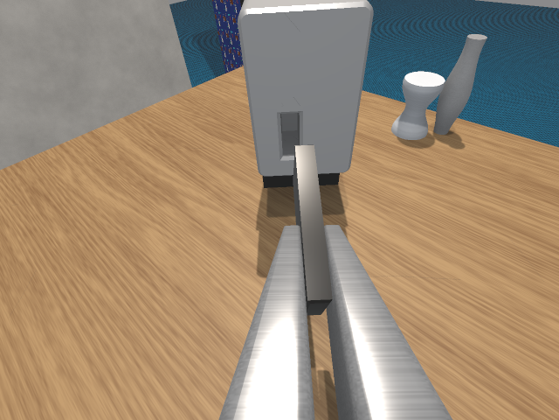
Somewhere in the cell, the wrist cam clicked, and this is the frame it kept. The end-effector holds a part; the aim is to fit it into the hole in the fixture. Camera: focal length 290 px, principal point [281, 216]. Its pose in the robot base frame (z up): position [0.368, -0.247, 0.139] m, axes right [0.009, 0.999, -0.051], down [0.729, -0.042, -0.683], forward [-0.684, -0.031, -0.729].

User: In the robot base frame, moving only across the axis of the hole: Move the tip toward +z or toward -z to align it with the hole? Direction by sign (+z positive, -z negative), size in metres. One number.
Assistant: -0.0137
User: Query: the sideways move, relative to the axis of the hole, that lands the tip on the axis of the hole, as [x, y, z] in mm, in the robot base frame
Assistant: [0.0, -4.3, -13.7]
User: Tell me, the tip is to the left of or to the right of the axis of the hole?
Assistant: right
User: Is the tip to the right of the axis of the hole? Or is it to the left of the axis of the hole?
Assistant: right
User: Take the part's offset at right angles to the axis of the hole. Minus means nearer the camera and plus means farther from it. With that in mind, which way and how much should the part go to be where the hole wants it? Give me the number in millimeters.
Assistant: +13.4 mm
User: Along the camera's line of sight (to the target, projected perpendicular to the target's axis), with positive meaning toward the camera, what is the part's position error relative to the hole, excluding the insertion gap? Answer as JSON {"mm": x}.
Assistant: {"mm": 13.4}
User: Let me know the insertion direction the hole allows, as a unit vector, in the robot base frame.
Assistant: [-1.00, 0.00, 0.00]
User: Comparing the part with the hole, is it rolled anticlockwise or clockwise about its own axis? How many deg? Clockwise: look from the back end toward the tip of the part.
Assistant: 2 degrees clockwise
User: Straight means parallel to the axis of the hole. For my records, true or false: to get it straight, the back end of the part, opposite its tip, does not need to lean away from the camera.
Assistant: True
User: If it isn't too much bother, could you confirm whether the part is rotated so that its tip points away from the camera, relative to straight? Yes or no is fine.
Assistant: No
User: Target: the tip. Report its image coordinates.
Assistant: [302, 163]
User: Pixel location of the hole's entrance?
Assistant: [290, 137]
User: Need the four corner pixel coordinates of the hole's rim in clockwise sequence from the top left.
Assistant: [280, 115], [299, 114], [299, 157], [282, 158]
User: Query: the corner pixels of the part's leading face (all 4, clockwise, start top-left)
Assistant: [296, 145], [311, 144], [307, 178], [294, 178]
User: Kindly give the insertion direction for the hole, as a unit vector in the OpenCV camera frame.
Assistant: [-0.01, -0.73, 0.68]
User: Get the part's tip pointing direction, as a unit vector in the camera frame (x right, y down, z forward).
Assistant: [-0.04, -0.89, 0.46]
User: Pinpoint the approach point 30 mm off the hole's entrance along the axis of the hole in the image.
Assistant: [292, 169]
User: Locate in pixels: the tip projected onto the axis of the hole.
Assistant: [293, 187]
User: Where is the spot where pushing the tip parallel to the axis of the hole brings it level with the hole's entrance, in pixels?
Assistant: [297, 115]
